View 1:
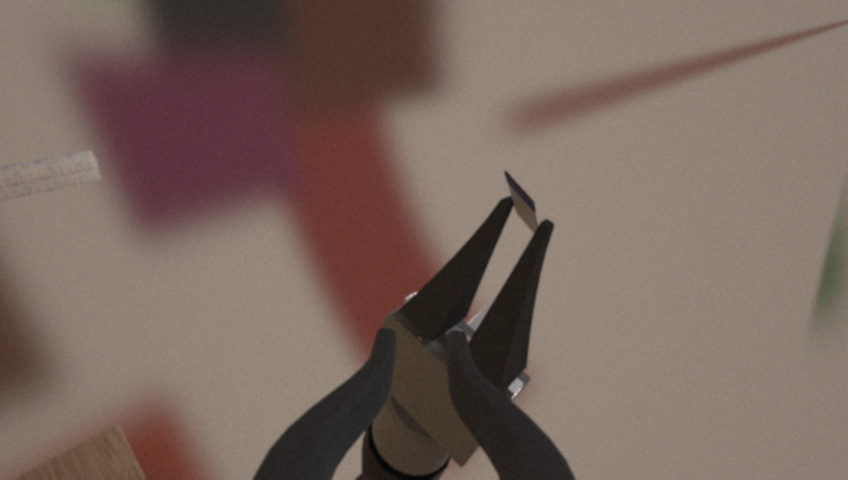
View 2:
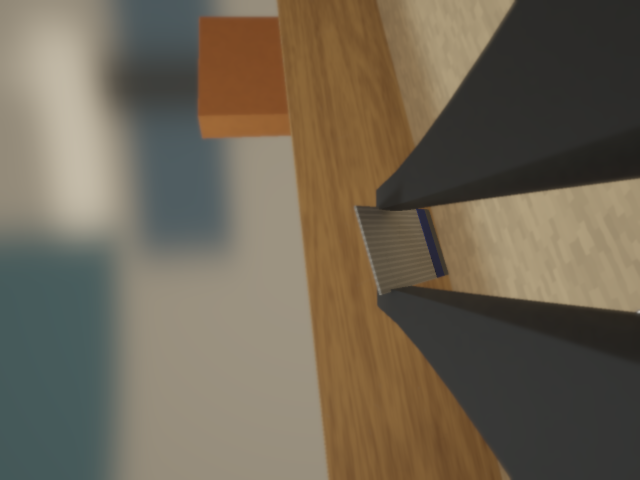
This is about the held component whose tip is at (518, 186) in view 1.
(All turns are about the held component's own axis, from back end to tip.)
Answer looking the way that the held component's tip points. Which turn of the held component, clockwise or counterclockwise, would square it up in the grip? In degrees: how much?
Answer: 16.1 degrees clockwise
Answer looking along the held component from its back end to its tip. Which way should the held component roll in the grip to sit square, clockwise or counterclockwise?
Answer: Clockwise
